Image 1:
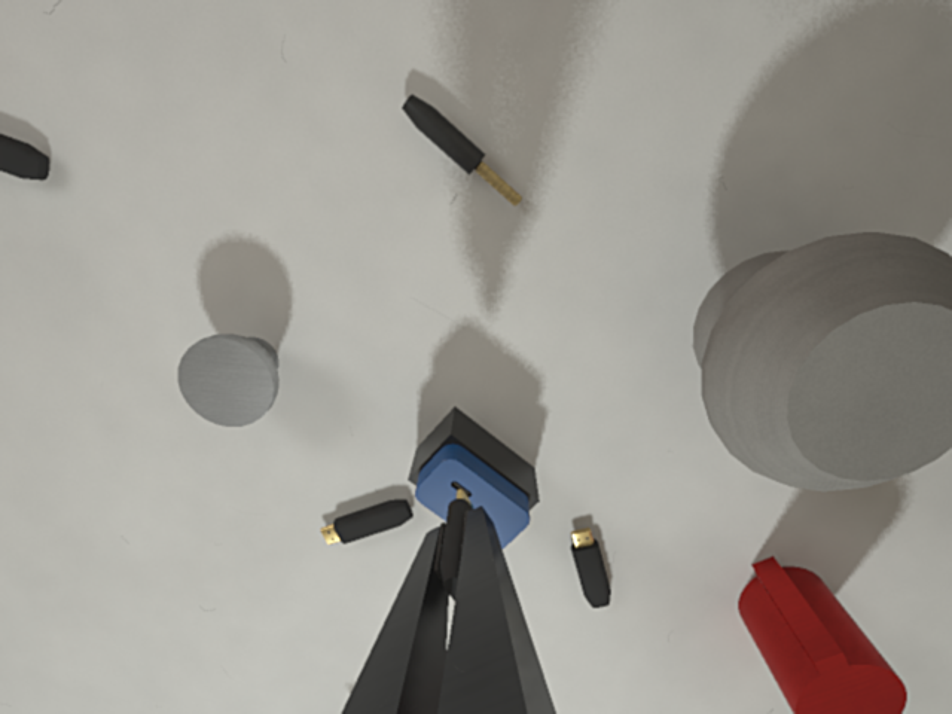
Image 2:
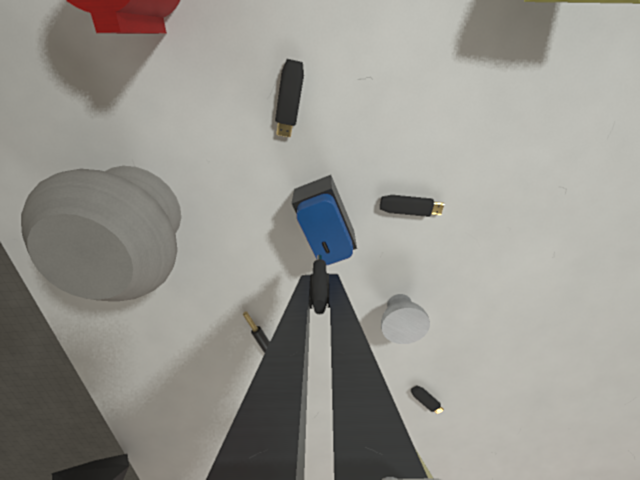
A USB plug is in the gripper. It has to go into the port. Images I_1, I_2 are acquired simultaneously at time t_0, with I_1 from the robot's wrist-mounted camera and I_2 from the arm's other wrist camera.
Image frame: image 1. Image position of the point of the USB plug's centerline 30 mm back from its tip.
(459, 566)
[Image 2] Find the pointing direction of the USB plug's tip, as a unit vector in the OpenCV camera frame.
[0.01, -0.49, 0.87]
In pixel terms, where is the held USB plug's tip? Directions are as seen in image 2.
(319, 260)
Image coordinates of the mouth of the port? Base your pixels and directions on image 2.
(325, 247)
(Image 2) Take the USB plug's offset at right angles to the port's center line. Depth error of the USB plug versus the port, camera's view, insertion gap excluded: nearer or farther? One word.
farther
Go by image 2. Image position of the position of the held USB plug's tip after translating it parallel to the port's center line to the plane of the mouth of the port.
(320, 250)
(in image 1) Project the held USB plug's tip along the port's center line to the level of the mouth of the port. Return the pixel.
(466, 480)
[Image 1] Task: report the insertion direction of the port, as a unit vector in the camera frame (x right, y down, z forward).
[0.03, -0.33, 0.94]
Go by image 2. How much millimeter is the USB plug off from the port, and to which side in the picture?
3 mm to the left
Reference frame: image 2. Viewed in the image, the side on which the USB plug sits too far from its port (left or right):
Left
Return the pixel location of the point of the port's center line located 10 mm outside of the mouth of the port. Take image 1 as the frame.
(459, 507)
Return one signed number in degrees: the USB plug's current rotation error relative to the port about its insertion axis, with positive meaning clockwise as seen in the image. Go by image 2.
19
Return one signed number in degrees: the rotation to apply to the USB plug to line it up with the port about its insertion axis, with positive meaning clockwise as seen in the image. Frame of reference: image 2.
-19
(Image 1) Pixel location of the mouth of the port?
(461, 489)
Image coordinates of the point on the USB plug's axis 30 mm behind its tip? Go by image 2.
(319, 295)
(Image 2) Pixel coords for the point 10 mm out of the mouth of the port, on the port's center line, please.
(325, 257)
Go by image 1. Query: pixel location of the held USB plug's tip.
(465, 499)
